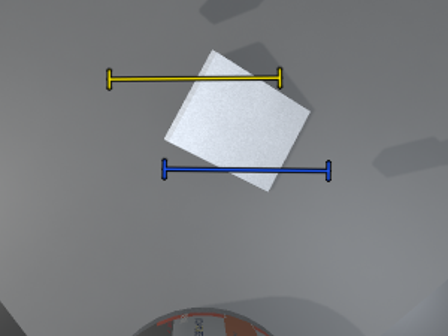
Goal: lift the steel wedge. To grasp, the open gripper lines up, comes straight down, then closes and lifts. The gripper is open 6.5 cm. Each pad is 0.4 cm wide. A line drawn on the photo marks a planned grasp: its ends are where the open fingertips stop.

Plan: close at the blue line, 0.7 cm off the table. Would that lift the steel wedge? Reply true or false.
false
